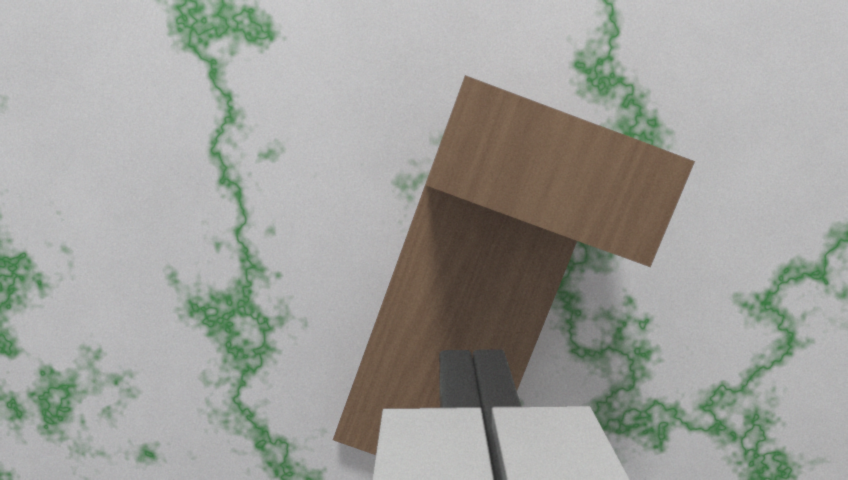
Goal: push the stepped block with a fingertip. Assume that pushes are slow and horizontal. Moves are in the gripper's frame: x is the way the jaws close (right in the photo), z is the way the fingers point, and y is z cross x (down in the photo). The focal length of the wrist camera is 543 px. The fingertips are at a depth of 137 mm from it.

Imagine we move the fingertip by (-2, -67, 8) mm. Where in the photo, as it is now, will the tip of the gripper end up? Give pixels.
(458, 109)

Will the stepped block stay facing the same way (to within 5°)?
No

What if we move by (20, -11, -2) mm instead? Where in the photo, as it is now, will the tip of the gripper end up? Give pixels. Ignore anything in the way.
(554, 345)

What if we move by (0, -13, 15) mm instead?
(467, 313)

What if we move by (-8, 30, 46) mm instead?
(437, 394)

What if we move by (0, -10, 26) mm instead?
(464, 307)

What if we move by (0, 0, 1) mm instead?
(470, 381)

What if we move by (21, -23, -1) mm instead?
(558, 298)
